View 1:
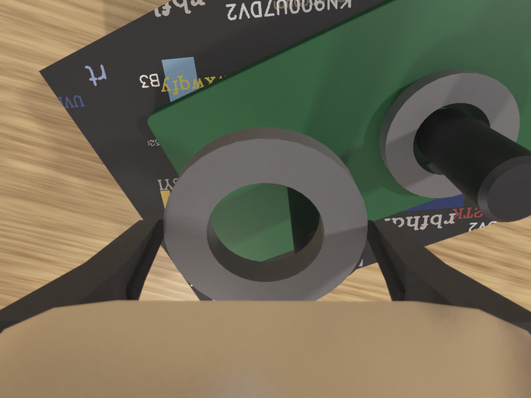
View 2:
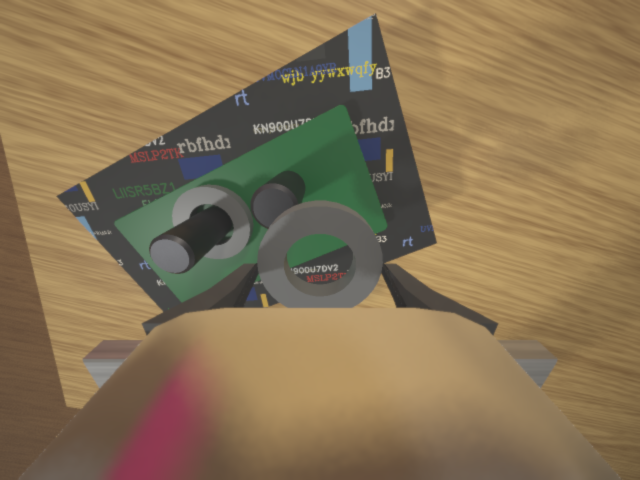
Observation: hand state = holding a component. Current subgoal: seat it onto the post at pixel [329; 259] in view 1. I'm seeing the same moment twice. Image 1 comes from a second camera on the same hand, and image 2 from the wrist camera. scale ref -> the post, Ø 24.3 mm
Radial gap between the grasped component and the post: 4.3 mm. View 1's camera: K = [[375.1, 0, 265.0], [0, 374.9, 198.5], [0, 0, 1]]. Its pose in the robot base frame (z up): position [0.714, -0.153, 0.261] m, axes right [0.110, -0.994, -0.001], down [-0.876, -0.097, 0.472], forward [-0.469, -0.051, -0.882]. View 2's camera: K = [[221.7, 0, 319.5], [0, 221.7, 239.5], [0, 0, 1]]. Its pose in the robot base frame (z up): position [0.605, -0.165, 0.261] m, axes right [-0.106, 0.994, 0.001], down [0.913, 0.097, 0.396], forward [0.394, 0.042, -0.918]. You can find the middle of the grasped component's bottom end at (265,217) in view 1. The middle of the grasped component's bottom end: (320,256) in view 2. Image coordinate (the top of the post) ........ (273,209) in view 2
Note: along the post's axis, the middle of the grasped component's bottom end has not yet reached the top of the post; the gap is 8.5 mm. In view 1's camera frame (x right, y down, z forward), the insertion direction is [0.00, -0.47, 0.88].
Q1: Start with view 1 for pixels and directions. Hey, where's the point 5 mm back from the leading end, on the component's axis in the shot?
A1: (265,226)
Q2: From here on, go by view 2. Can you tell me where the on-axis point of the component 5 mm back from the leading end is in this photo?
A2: (320,261)
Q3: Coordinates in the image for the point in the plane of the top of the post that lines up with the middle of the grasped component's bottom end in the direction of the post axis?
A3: (320,249)
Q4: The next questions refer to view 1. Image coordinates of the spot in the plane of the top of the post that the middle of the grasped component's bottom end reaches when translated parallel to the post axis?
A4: (265,204)
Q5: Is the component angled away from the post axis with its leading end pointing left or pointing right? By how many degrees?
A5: 0 degrees
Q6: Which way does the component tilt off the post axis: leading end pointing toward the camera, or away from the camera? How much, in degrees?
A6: 0 degrees
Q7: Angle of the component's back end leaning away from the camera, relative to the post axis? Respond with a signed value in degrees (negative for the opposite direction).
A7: 0
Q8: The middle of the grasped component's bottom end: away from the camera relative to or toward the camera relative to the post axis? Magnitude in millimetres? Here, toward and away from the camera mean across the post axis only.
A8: Toward, 25 mm
